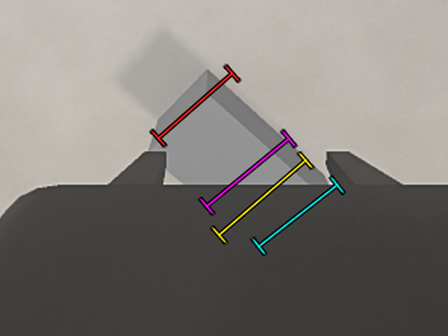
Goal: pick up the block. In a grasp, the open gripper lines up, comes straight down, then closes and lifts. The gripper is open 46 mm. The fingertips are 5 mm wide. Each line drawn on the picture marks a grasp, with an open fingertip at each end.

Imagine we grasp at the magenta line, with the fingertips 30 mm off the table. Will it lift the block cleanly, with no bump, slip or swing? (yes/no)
yes
